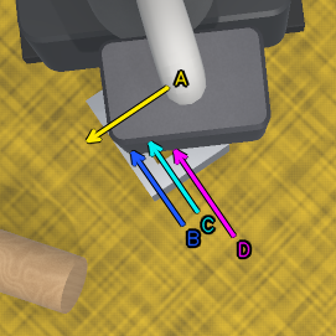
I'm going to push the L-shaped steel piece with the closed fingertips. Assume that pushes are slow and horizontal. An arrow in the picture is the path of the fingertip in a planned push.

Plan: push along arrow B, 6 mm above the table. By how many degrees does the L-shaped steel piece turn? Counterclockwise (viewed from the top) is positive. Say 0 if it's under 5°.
-37
